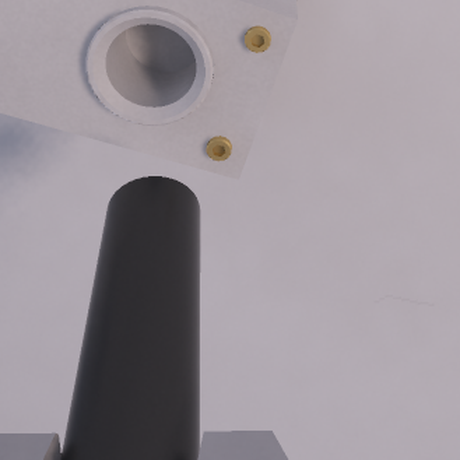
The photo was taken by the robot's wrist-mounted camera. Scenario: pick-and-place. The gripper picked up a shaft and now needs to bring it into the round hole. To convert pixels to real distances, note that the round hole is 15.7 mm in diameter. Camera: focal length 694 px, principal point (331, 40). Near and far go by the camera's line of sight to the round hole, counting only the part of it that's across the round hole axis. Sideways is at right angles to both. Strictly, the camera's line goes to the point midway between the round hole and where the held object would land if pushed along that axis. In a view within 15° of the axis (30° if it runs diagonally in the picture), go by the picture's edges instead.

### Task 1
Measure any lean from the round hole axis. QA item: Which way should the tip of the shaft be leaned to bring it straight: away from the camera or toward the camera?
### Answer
The tip should be leaned 4° away from the camera.

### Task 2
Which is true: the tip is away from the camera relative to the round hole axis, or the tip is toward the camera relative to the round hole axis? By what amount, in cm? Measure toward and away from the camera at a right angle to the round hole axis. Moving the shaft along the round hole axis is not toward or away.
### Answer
away, 1.6 cm

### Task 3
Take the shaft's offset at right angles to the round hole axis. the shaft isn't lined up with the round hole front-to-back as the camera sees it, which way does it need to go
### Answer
forward, toward the camera

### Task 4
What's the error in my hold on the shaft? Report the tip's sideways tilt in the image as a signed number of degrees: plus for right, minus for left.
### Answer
-8°

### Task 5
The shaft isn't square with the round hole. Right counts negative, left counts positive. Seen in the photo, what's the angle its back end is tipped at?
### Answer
-8°

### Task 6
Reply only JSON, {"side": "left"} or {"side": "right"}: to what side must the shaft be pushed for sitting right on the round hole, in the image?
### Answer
{"side": "left"}

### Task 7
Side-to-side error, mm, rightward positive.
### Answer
9 mm
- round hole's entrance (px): (149, 70)
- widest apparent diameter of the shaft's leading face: 67 px
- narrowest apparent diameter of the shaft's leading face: 51 px
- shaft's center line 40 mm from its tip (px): (133, 437)
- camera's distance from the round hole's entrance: 12.4 cm
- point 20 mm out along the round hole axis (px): (125, 121)
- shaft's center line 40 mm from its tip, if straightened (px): (92, 411)
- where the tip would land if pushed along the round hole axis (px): (168, 161)
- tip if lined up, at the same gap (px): (133, 105)
